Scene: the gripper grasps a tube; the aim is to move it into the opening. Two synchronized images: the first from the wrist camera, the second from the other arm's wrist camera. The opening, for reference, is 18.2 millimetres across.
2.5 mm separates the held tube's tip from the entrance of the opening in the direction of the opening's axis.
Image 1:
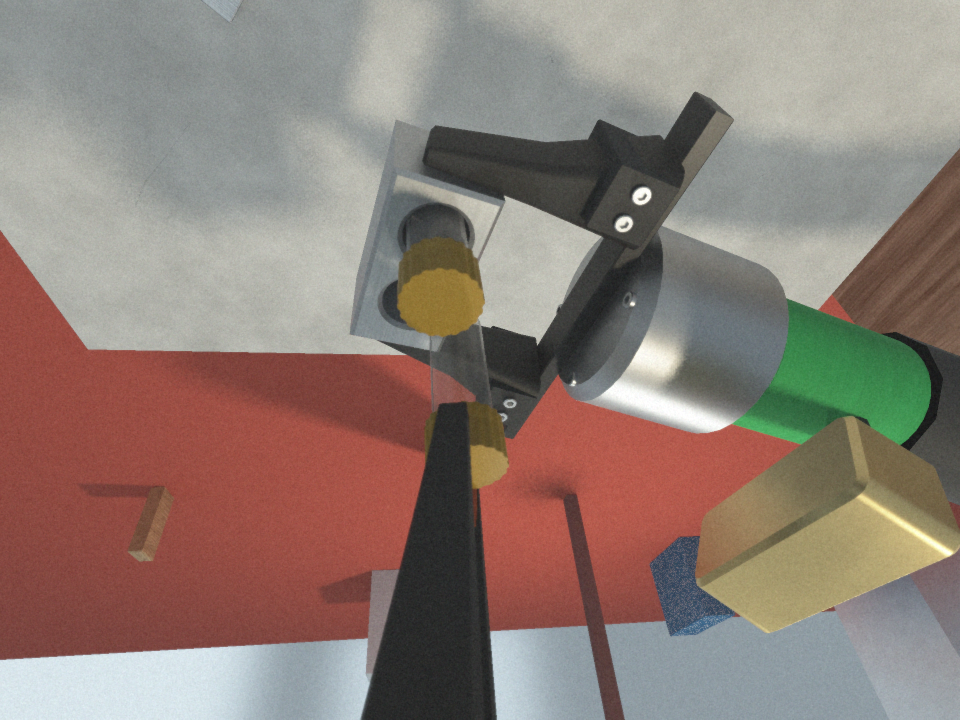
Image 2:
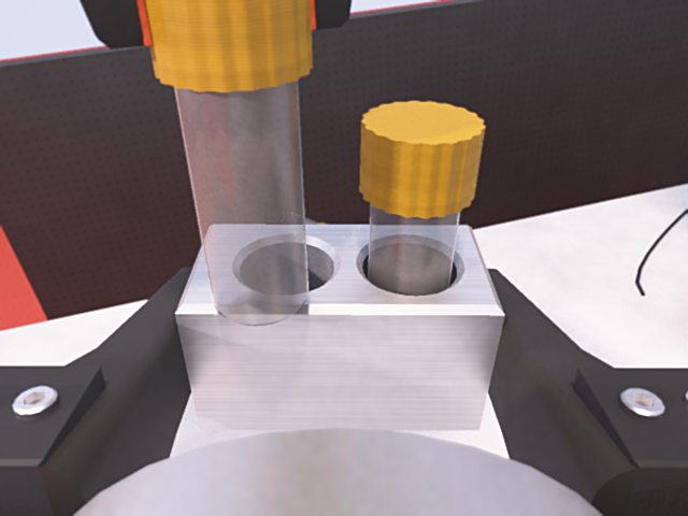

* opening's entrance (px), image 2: [286, 262]
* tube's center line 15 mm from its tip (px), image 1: [458, 362]
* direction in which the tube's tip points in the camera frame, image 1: [-0.09, -0.72, 0.69]
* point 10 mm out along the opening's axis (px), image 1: [413, 326]

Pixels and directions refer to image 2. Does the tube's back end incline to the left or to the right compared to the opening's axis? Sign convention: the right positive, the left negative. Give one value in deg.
-0.7

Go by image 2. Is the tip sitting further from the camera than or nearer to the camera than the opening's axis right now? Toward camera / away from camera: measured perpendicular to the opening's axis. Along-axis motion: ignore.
nearer

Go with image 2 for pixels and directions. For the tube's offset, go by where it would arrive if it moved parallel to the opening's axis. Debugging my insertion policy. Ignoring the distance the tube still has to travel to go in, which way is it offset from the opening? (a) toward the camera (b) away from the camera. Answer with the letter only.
a
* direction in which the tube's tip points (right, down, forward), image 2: [0.01, 0.83, 0.56]
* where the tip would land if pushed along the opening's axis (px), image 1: [454, 321]
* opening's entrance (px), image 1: [412, 304]
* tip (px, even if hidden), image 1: [455, 326]
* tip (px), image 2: [261, 297]

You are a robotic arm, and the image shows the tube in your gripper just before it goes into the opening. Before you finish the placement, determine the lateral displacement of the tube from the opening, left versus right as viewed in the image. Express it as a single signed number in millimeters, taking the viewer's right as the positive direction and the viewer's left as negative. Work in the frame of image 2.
-5.0 mm

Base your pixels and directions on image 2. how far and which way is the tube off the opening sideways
5.0 mm left
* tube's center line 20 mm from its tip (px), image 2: [249, 190]
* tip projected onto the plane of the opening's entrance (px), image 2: [262, 309]
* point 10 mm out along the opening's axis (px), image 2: [284, 216]
